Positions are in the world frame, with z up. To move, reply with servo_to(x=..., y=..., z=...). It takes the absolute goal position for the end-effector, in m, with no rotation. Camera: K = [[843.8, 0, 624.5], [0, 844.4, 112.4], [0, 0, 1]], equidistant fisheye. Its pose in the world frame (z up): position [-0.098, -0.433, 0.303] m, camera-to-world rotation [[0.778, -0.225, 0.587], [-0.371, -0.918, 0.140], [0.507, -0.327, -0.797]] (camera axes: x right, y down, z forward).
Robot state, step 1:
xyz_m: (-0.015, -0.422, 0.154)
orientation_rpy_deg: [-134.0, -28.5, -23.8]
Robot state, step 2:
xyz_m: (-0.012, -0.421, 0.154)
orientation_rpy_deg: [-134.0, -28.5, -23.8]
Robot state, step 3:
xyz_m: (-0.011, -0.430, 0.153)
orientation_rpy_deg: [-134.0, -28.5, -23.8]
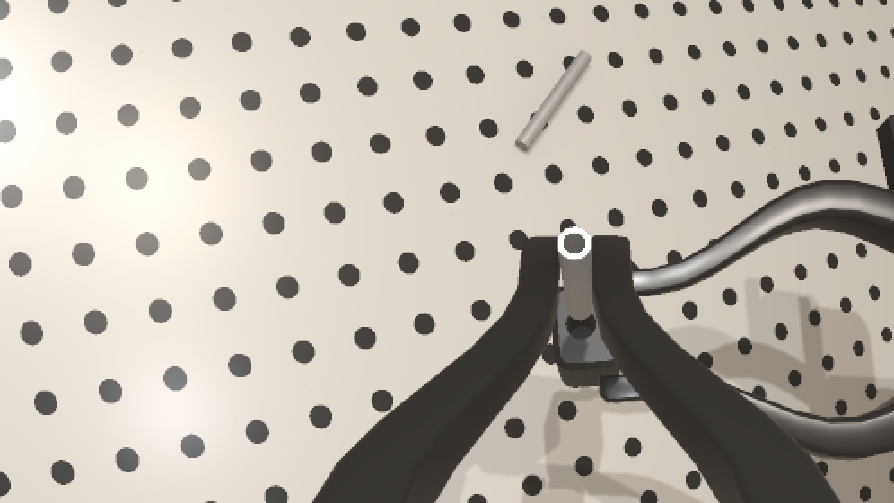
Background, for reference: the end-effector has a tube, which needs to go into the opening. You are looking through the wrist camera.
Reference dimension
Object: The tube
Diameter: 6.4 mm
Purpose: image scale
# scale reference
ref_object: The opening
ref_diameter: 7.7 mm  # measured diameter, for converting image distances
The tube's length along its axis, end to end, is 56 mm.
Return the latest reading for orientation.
[-134.0, -28.5, -23.8]

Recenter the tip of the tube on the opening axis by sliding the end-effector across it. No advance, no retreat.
servo_to(x=-0.011, y=-0.430, z=0.153)

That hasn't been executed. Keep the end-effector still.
servo_to(x=-0.011, y=-0.430, z=0.153)
